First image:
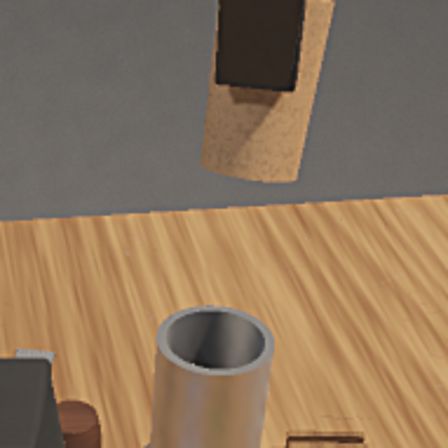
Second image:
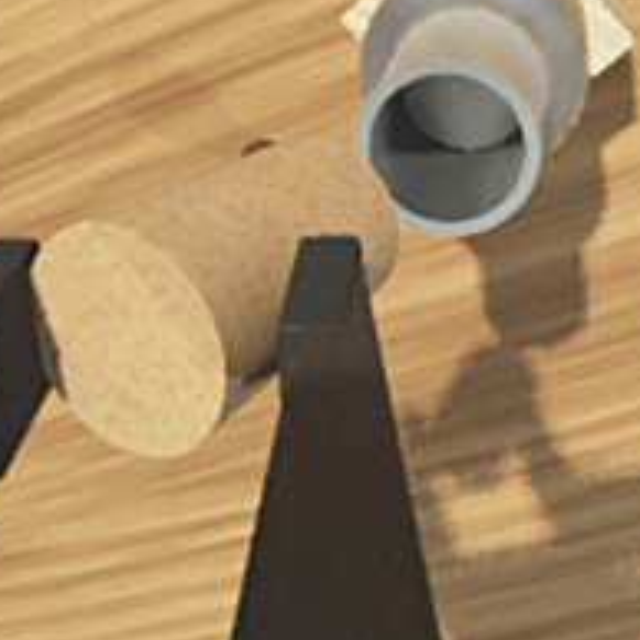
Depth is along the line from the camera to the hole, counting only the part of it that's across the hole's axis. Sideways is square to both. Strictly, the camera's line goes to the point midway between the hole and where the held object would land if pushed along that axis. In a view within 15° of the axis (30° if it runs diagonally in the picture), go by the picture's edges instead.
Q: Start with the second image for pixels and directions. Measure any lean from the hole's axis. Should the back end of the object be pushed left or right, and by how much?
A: Right, 18°
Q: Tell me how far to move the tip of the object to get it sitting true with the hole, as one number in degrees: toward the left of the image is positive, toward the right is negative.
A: 18°
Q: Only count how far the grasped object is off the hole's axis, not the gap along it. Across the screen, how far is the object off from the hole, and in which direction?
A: 13.2 mm to the left
